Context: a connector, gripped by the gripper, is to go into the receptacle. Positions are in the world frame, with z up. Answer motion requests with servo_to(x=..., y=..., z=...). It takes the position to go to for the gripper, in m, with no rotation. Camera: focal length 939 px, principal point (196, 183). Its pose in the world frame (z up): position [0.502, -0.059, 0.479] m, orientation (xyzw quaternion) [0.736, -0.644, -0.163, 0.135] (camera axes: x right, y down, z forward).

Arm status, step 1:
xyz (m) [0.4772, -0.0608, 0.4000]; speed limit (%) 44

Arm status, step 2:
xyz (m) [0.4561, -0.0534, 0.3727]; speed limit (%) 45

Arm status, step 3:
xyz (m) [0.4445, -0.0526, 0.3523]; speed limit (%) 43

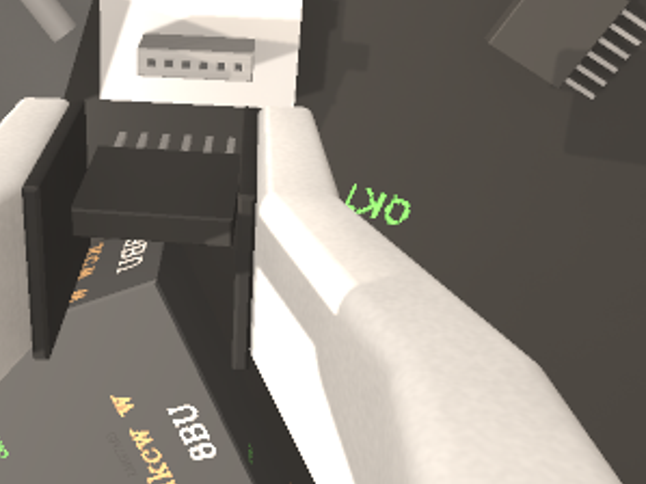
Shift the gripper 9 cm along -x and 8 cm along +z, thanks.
servo_to(x=0.3545, y=-0.0526, z=0.4323)

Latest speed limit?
43%
